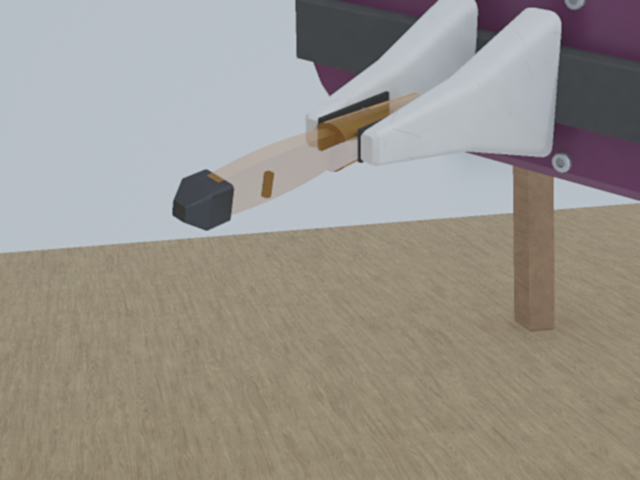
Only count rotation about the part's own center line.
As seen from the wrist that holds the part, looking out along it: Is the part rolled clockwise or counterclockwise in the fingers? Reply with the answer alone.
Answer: Counterclockwise
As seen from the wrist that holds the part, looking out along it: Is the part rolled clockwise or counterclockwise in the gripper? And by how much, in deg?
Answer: Counterclockwise, 11.3°
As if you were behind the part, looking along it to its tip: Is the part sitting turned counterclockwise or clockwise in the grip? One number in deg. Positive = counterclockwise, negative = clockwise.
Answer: 11.3
